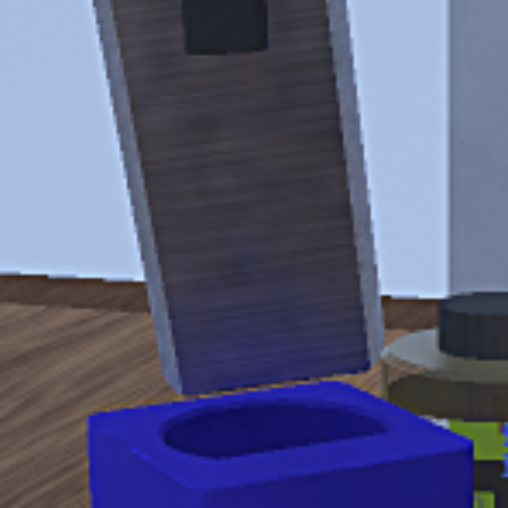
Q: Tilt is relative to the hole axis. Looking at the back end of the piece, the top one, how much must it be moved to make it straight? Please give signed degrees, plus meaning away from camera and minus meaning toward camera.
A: +17°
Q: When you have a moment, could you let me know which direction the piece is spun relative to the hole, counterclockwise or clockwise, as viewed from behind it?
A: Clockwise
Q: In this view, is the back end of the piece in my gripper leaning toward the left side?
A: Yes
